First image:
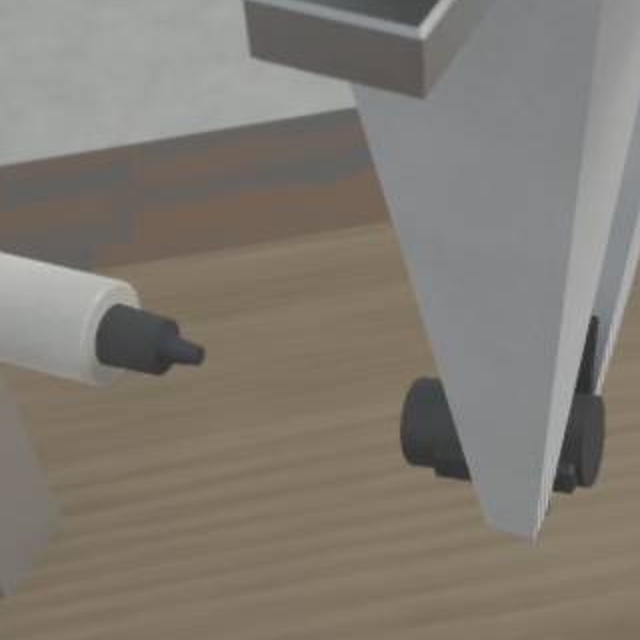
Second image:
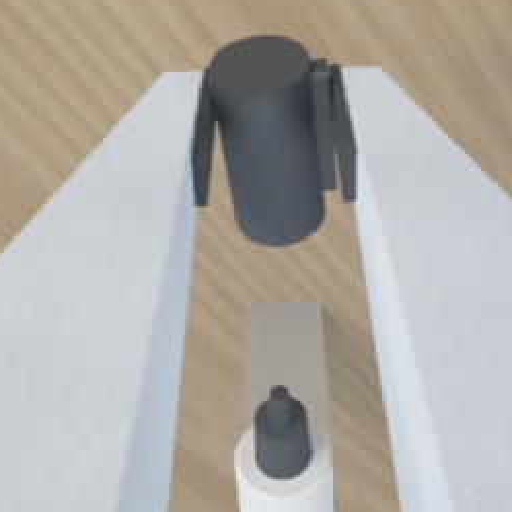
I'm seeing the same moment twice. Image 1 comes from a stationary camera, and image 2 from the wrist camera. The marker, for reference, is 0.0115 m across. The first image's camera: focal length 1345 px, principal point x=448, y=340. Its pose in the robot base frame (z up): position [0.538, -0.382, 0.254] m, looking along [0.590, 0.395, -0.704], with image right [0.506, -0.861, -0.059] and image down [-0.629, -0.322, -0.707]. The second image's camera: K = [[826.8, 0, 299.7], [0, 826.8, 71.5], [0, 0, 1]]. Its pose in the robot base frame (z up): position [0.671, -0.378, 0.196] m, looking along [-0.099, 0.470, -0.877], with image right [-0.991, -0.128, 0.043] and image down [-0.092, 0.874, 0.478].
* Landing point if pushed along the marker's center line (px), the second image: x=291, y=391
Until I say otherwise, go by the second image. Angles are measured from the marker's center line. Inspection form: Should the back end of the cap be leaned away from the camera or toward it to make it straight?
The back end should be leaned 7° away from the camera.
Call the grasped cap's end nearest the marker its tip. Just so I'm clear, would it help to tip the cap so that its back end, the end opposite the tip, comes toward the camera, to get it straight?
No
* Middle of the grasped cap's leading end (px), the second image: x=280, y=213
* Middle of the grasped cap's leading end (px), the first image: x=416, y=420
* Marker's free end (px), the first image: x=200, y=356
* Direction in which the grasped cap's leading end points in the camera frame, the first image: [-0.94, -0.09, 0.34]
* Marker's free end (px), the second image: x=279, y=391
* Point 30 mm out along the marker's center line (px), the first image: x=355, y=395
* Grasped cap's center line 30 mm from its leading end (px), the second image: x=259, y=64
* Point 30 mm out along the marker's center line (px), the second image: x=271, y=270
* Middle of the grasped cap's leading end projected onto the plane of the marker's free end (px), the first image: x=194, y=364
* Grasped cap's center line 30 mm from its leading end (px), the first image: x=592, y=441
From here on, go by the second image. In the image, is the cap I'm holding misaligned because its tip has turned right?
Yes
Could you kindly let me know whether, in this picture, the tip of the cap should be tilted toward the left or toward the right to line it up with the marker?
The tip should be tilted toward the left.
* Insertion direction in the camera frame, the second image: [0.03, 0.88, 0.48]
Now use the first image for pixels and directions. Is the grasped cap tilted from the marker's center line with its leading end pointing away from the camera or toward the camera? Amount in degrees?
Away, 3 degrees
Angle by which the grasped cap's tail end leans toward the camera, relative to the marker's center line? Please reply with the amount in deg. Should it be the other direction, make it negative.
+3
